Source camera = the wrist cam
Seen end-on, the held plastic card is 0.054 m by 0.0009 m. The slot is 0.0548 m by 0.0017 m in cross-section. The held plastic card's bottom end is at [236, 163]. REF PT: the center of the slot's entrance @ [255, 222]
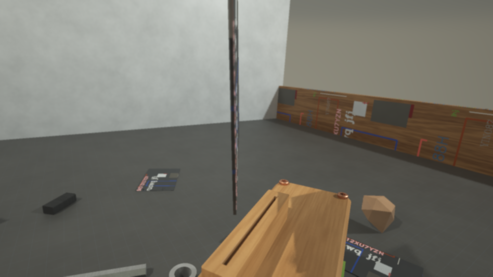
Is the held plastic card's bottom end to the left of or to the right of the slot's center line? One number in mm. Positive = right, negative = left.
-8.9
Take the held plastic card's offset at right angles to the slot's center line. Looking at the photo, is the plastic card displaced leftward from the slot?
Yes
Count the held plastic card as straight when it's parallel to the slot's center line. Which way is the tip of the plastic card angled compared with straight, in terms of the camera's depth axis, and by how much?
Away from the camera, 13°
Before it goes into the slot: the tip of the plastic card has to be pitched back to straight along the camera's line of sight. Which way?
Toward the lens
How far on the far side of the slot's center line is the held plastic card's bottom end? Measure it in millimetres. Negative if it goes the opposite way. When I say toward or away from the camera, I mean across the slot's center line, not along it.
-3.6
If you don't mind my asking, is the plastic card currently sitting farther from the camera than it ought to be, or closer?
closer
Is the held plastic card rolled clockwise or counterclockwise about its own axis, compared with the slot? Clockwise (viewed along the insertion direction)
Counterclockwise
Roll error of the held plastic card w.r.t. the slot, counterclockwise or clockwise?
Counterclockwise
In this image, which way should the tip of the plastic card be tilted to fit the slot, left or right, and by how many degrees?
Left, 2 degrees
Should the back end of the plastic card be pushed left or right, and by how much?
Right, 2°
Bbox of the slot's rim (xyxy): [222, 195, 277, 263]
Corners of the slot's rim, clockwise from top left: [274, 195], [277, 196], [227, 263], [222, 261]
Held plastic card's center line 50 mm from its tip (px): [234, 20]
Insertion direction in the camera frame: [-0.05, 0.97, 0.25]
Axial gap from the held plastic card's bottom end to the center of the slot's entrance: 27.1 mm
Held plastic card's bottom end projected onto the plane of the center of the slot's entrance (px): [234, 225]
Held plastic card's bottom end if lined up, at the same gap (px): [259, 161]
